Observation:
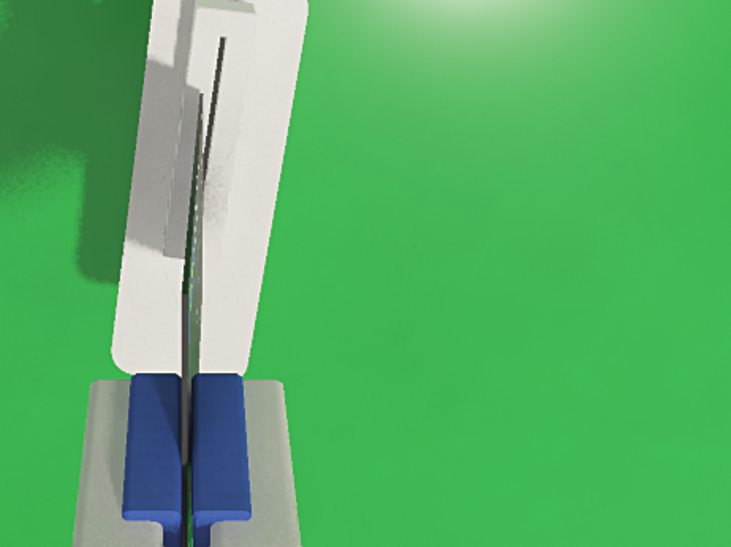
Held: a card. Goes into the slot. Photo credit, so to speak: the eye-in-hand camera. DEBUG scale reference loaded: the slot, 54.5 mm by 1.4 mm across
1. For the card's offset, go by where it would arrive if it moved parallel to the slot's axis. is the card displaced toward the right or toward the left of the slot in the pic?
toward the left
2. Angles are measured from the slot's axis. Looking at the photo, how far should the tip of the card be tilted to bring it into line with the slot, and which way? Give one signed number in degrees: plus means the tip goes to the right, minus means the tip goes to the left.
-1.7°
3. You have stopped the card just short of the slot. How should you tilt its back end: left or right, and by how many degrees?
Right, 1.7°
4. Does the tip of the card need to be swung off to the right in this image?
No.
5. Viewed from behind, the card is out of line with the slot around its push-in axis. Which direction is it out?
Counterclockwise
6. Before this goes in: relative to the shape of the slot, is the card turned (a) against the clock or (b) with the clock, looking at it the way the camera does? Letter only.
a
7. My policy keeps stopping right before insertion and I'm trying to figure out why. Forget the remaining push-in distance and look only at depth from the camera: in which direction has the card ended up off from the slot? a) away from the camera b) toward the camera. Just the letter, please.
a
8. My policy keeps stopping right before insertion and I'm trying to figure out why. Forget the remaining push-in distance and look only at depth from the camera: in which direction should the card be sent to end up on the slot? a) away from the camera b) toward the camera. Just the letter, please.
b
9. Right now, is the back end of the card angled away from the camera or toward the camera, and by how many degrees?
Toward the camera, 5.0 degrees
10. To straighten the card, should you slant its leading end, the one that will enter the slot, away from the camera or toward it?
toward
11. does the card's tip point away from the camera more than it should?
yes
